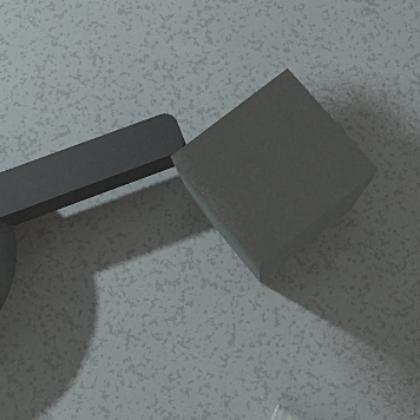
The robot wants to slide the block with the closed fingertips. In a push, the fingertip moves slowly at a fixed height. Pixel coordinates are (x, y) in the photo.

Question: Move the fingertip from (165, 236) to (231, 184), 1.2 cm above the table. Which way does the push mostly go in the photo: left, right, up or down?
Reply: right

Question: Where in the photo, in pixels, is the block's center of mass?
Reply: (272, 186)

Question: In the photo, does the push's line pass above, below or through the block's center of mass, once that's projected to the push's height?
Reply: Above it

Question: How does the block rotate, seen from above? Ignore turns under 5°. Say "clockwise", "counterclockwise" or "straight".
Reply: clockwise
